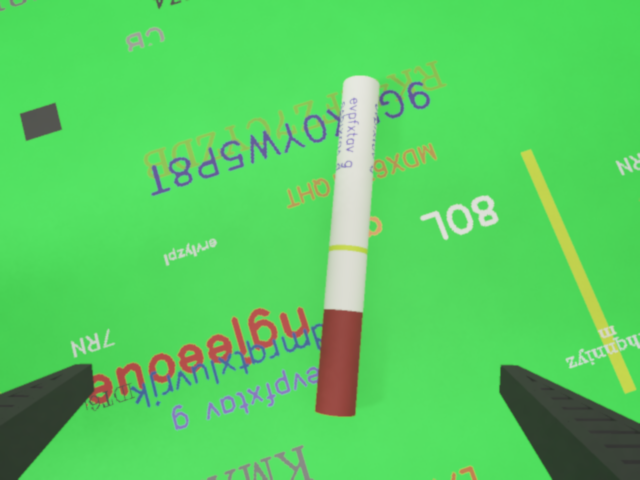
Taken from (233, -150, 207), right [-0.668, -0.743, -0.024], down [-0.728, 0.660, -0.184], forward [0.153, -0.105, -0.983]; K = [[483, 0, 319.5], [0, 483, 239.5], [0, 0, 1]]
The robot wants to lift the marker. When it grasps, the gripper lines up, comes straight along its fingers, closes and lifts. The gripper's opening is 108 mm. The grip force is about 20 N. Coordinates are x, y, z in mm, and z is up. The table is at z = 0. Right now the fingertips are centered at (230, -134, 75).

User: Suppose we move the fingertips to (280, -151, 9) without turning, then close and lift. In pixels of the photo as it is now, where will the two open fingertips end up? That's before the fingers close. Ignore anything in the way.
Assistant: (130, 243) and (387, 242)

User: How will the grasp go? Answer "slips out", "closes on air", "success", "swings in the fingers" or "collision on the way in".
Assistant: success
